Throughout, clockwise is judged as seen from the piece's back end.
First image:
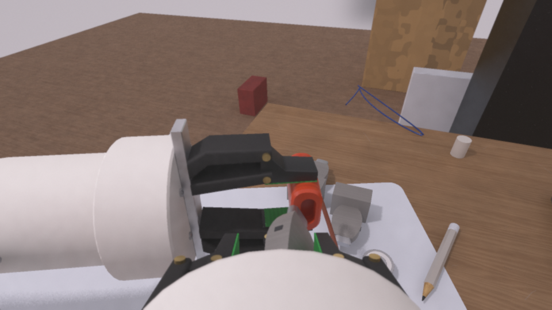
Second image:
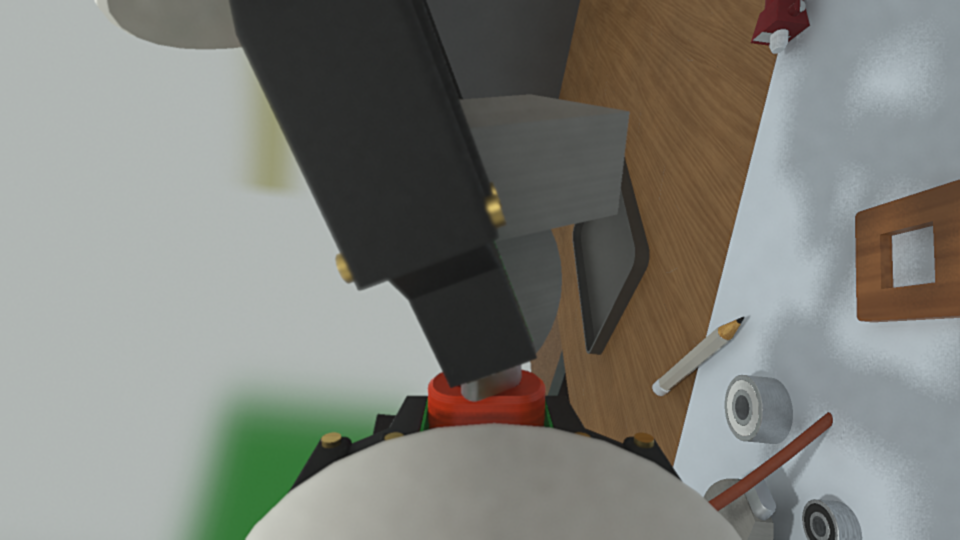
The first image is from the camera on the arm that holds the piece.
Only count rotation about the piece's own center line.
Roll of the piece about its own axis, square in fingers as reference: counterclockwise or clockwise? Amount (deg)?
counterclockwise, 30°
